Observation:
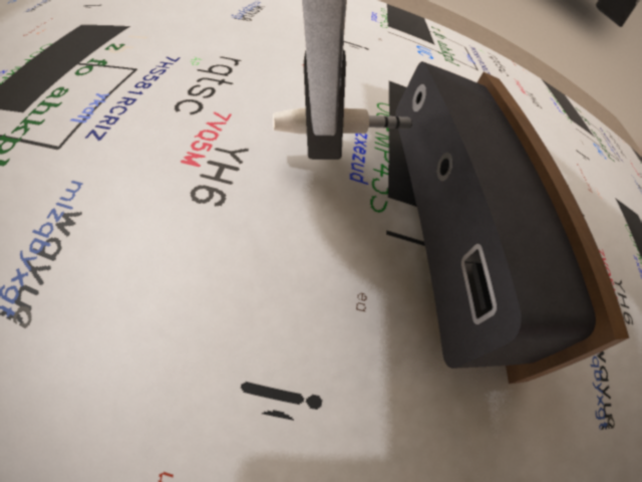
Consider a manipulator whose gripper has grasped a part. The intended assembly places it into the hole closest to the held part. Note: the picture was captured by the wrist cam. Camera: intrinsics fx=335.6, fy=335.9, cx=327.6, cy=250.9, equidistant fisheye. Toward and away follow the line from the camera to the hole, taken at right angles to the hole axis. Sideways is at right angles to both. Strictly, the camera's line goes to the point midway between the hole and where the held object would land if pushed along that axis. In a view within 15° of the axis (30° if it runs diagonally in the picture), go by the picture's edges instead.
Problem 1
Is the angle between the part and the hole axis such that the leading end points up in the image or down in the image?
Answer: up
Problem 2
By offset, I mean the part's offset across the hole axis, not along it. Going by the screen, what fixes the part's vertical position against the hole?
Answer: Bring it higher
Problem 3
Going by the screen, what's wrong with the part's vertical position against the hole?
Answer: It's low
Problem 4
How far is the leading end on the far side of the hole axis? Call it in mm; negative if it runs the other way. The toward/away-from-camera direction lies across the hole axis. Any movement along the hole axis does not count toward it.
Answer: -4.7
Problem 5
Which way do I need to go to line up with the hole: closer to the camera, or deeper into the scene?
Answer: Deeper into the scene.
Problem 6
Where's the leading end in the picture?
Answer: (410, 123)
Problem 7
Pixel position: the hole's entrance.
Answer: (419, 97)
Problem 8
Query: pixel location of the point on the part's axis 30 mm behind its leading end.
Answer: (307, 120)
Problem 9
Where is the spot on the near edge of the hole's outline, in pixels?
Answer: (421, 98)
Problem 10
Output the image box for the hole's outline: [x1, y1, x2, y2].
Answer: [416, 91, 422, 104]
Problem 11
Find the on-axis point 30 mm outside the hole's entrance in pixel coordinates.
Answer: (321, 72)
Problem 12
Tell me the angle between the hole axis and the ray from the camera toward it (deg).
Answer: 67.4°
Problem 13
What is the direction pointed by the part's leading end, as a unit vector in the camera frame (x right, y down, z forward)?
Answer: [0.97, -0.09, 0.21]
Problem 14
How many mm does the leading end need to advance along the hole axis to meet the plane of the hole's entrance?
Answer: 2.4 mm
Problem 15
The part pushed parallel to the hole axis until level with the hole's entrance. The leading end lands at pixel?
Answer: (417, 125)
